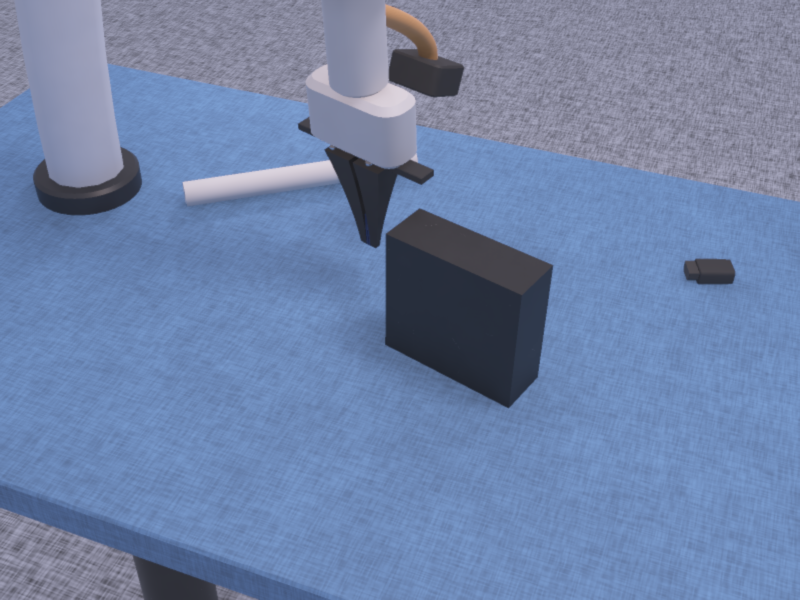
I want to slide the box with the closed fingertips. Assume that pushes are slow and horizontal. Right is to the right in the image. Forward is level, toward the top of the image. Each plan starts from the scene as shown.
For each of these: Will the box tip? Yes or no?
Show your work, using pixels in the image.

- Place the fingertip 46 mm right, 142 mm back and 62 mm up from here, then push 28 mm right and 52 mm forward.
Center of mass: (463, 307)
Path: (438, 298) to (478, 249)
The push is 89 mm up, and the edge of the base is 20 mm past the center of mass.
Tipping takes table friction over about 0.2, and most tables have more.
Answer: Yes

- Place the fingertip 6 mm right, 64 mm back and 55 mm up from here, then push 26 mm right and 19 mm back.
Center of mass: (463, 307)
Path: (375, 233) to (413, 250)
The push is 83 mm up, and the edge of the base is 53 mm past the center of mass.
Tipping takes table friction over about 0.6, and most tables have less.
Answer: No
